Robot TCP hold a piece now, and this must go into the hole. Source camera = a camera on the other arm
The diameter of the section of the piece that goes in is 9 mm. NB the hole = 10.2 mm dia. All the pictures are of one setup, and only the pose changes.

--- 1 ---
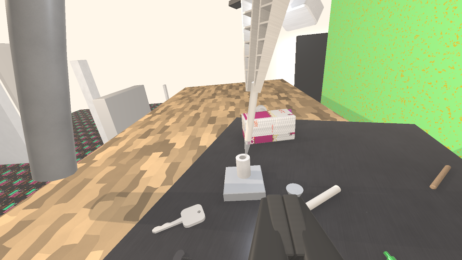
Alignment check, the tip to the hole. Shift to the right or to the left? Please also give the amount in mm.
4 mm left
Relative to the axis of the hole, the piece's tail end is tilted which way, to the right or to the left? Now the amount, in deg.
10° right
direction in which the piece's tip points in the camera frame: [-0.08, 0.91, 0.41]
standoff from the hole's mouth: 2 mm

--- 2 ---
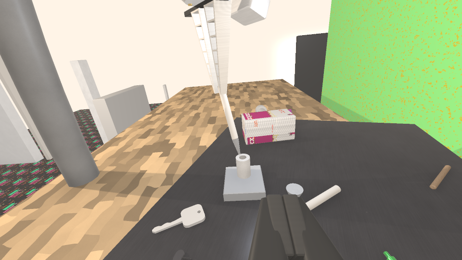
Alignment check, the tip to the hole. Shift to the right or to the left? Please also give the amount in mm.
4 mm right
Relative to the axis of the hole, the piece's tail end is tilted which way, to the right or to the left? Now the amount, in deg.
11° left
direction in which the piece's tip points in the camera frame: [0.27, 0.96, 0.09]
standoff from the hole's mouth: 2 mm

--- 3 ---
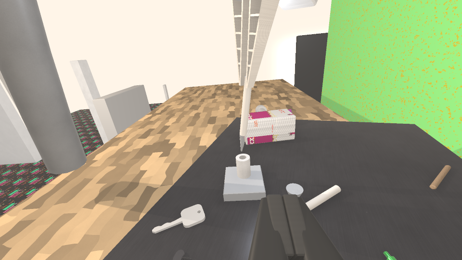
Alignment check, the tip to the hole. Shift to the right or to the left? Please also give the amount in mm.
1 mm right
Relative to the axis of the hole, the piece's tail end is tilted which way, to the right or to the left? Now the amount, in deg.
8° right
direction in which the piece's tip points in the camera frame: [-0.06, 0.89, 0.46]
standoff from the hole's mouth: 10 mm

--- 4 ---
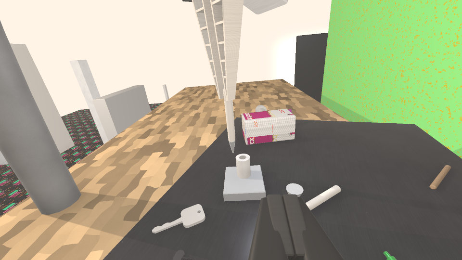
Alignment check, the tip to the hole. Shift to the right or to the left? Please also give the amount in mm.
13 mm right
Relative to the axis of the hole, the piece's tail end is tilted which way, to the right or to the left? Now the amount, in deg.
1° right
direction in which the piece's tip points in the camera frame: [0.07, 0.74, 0.67]
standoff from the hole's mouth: 6 mm

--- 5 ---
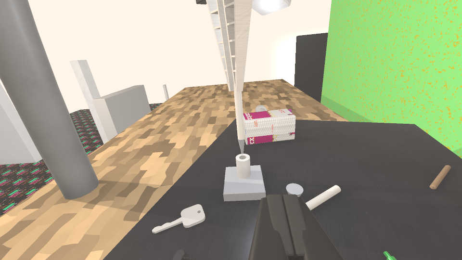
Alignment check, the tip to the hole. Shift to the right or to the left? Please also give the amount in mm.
0 mm
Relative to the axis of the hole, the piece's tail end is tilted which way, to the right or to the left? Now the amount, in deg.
0°
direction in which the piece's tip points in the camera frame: [0.09, 0.91, 0.40]
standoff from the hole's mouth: 3 mm

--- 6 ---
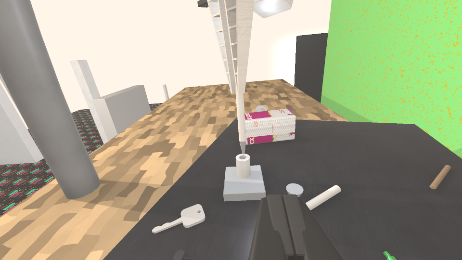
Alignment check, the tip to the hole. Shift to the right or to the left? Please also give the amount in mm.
1 mm left
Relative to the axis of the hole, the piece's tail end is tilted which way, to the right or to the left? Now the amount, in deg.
0°
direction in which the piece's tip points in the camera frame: [0.09, 0.91, 0.40]
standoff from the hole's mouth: 0 mm

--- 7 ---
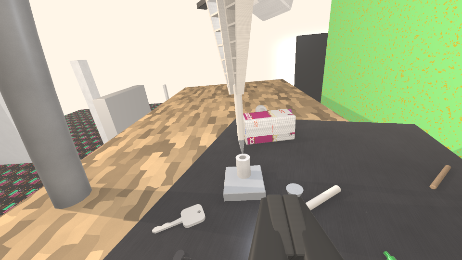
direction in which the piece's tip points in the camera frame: [0.09, 0.84, 0.54]
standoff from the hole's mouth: 2 mm

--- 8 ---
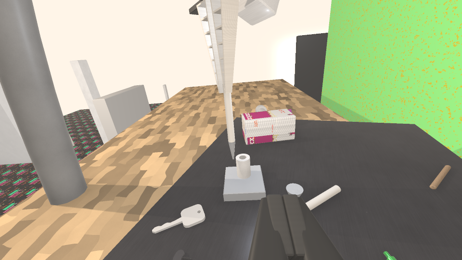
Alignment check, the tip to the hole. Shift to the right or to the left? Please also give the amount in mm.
13 mm right
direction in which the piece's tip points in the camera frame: [0.09, 0.95, 0.29]
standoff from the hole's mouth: 2 mm
